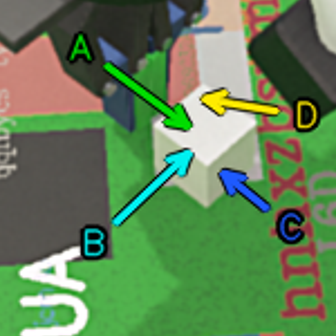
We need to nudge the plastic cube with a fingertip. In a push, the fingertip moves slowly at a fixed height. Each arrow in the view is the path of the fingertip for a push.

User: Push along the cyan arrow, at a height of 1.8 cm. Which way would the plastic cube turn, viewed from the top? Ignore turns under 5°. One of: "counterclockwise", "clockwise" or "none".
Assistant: none
